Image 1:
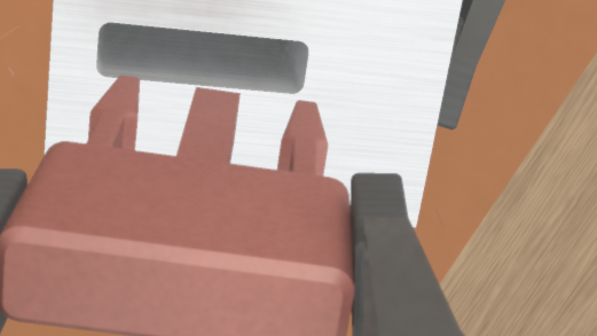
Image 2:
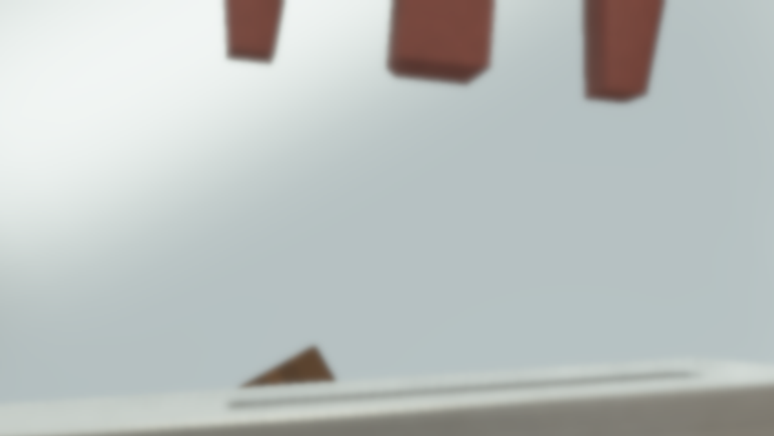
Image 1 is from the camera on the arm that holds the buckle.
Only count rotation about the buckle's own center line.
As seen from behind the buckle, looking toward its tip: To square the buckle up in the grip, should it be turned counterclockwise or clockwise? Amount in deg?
7.7 degrees counterclockwise
